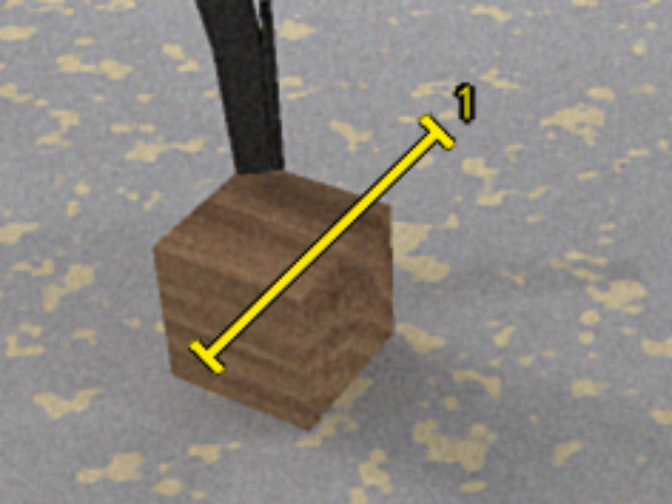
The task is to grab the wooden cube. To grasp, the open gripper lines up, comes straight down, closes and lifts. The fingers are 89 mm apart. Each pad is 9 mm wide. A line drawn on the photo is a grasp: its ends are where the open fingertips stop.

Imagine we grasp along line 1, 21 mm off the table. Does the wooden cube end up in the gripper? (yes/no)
yes
